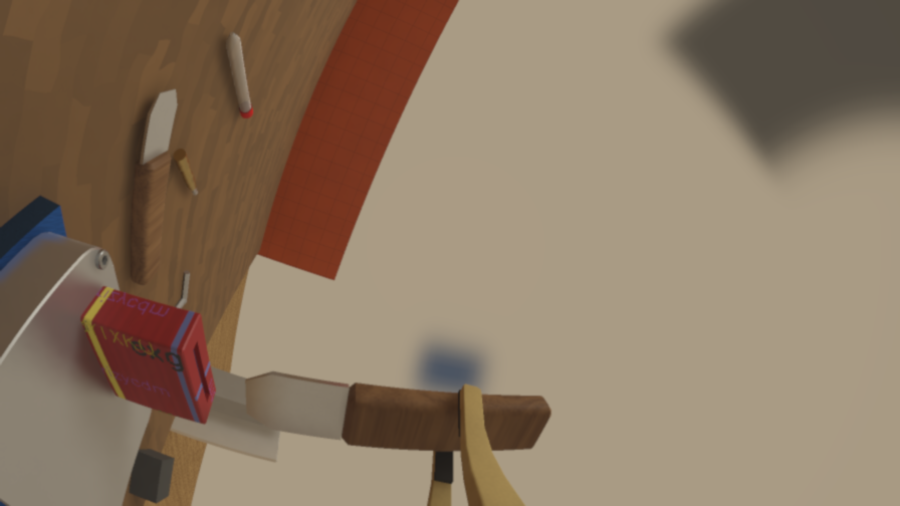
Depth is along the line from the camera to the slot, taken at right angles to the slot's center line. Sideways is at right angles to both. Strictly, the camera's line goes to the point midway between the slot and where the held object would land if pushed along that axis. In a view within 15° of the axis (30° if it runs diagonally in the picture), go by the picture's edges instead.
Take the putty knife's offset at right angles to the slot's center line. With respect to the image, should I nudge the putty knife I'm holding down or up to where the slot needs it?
up
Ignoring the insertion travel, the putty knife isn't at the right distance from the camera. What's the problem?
It's too far from the camera.
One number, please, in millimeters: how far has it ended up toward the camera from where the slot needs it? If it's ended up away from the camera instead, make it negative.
-9.6 mm
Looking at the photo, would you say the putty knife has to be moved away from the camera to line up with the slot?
No
